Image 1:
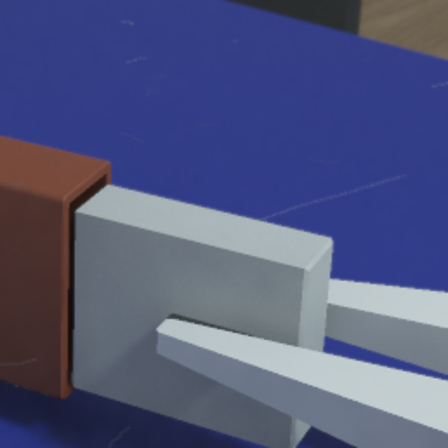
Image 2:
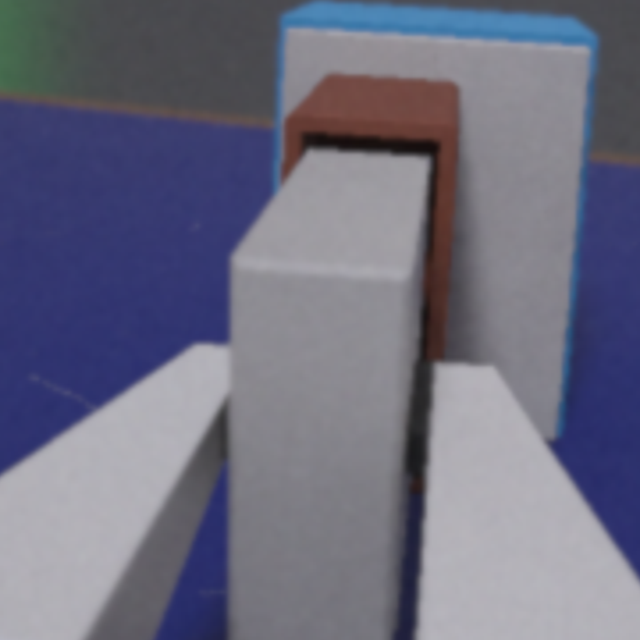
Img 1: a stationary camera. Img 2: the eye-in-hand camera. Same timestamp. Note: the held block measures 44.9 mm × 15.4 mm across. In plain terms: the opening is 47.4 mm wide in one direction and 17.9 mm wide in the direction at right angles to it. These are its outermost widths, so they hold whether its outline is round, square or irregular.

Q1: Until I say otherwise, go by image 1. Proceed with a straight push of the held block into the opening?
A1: Yes. It's lined up and straight, so guide it straight in.
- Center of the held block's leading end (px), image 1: [87, 286]
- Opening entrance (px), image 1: [86, 282]
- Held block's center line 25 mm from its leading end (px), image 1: [188, 313]
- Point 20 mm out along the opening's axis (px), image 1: [166, 304]
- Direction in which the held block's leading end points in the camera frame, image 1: [-0.87, -0.22, 0.45]
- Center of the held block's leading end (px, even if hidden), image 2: [361, 320]
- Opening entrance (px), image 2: [361, 313]
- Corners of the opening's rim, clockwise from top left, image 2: [300, 130], [440, 139], [419, 480], [289, 470]
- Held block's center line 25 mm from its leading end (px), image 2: [342, 389]
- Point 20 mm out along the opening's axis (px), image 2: [347, 366]
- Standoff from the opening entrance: 0.2 mm
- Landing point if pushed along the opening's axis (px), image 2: [361, 320]
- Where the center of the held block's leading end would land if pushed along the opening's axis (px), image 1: [86, 286]
